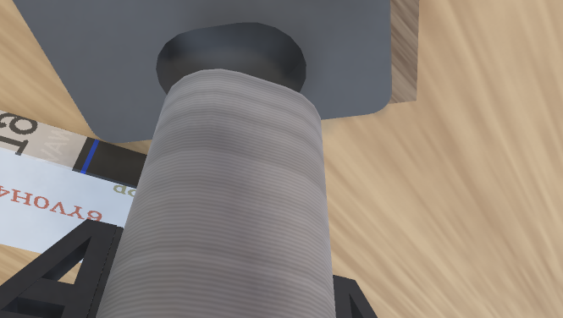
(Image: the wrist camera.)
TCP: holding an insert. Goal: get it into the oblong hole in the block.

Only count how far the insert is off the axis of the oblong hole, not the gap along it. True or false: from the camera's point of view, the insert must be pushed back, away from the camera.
False
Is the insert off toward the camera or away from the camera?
away from the camera
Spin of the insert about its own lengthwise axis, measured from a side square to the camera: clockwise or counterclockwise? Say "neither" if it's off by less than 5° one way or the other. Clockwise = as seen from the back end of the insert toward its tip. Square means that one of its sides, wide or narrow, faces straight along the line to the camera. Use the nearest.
Clockwise
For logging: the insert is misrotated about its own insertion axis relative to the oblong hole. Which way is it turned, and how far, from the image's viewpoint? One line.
clockwise 31 degrees
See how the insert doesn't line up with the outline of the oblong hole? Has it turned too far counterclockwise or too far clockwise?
clockwise
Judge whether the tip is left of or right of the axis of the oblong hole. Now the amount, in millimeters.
4.1 mm right
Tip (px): [243, 122]
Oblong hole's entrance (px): [231, 73]
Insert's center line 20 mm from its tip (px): [235, 197]
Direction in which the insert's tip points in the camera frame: [0.03, -0.66, 0.75]
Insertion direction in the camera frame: [0.03, -0.66, 0.75]
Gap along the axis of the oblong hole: 11.7 mm
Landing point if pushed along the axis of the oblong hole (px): [247, 88]
